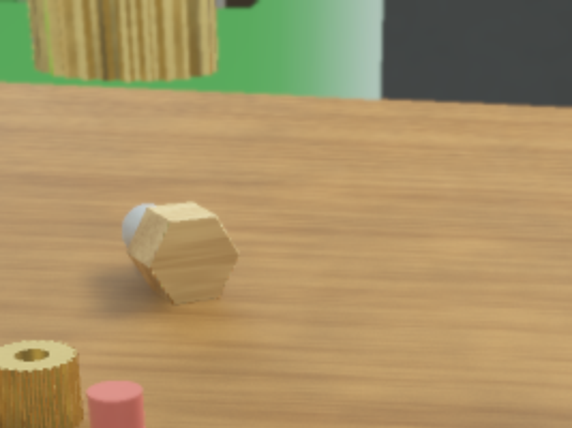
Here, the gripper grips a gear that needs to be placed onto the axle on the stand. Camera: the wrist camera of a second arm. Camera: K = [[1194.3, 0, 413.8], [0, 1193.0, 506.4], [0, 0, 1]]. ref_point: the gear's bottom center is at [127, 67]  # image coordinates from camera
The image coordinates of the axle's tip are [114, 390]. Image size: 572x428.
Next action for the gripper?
Move the gear 5.1 mm left and 7.9 mm towards the camera. Then slide it straight on.

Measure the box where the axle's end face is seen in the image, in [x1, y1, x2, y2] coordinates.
[86, 380, 142, 401]

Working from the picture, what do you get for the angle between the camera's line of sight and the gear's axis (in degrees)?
82.0 degrees

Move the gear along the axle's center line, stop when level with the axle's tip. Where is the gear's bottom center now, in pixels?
[148, 369]
